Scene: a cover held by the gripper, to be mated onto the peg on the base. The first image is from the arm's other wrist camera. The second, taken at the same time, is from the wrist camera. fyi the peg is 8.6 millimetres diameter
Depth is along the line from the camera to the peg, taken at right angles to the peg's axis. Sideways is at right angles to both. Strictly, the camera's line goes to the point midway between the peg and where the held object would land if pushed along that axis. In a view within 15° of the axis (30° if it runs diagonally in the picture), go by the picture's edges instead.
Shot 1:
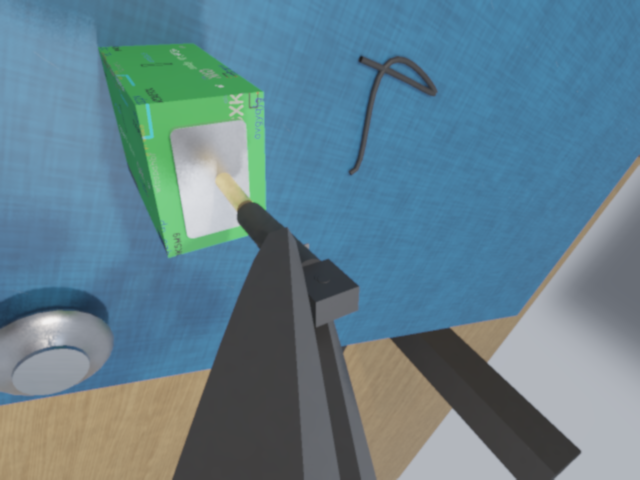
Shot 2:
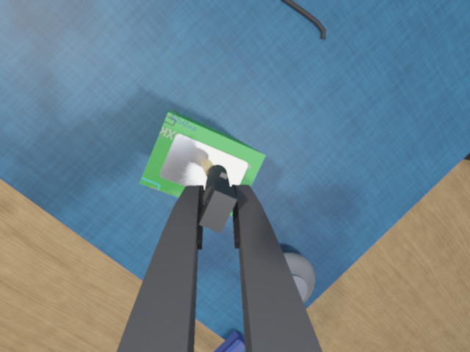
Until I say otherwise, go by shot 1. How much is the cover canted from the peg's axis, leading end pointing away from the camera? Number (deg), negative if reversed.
8
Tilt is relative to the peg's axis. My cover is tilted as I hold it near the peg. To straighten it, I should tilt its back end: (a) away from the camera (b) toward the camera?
a
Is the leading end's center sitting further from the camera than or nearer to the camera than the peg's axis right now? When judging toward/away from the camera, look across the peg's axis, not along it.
further
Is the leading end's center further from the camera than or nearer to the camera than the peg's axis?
further
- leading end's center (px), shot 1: (250, 215)
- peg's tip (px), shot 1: (245, 208)
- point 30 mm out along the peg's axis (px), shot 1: (275, 245)
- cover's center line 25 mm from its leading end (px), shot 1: (272, 238)
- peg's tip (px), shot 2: (211, 173)
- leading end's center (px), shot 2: (217, 174)
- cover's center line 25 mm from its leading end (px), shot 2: (217, 183)
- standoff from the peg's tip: 1.0 mm
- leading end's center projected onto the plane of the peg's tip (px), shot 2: (217, 173)
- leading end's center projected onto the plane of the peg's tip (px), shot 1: (249, 213)
